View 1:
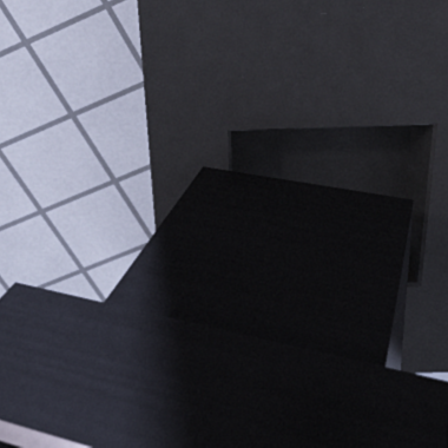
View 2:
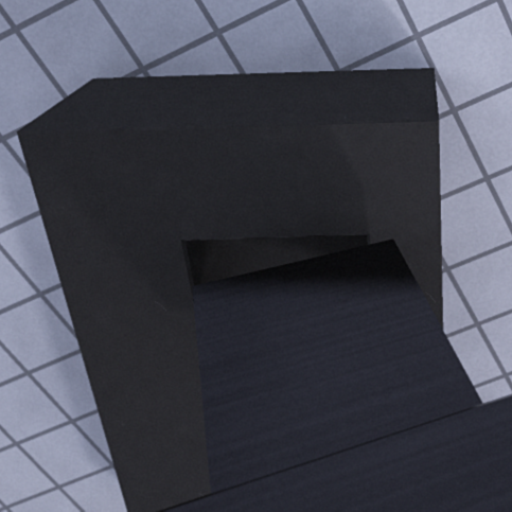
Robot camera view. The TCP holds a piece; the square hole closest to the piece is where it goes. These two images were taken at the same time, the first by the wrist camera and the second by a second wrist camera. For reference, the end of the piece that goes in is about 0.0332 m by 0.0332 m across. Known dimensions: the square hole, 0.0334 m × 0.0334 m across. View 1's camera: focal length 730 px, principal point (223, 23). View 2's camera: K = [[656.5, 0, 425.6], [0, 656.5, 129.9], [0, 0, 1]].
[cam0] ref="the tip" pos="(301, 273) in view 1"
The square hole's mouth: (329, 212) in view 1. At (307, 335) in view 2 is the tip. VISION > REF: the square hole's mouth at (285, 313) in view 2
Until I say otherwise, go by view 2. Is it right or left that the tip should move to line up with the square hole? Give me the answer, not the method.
left
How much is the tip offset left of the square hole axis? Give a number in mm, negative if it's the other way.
-4.8
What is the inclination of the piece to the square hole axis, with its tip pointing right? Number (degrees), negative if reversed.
-20
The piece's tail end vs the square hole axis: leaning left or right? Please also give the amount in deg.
20° right
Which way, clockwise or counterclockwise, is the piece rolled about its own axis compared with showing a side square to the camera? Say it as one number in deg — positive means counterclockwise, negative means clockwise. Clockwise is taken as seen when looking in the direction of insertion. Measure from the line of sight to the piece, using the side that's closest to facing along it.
-6
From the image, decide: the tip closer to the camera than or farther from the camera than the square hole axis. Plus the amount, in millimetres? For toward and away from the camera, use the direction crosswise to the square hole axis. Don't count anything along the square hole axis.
5.1 mm closer
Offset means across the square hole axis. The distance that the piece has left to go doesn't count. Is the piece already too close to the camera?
Yes
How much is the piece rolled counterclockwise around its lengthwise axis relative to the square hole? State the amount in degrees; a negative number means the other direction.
0
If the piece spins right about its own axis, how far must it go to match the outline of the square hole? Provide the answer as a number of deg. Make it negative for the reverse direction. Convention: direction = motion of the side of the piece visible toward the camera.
0
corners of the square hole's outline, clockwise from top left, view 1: (231, 132), (434, 126), (418, 284), (235, 290)
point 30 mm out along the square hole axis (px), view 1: (362, 352)
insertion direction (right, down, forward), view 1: [-0.02, -0.39, 0.92]
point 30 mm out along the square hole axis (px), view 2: (249, 441)
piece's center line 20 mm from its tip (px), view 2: (333, 427)
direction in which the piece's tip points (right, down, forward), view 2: [-0.35, -0.43, 0.83]
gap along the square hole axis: 10.7 mm
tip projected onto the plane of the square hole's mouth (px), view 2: (315, 297)
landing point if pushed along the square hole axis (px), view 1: (294, 229)
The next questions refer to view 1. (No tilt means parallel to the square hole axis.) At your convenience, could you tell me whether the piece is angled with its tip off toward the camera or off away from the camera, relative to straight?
Away
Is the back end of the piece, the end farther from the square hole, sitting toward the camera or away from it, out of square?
Toward the camera
